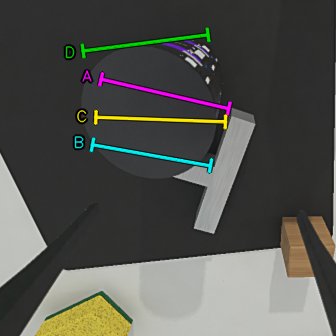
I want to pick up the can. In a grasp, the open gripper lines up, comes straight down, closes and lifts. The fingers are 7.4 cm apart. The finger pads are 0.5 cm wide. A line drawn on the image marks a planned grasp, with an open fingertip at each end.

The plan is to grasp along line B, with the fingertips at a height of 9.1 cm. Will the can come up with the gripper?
No.
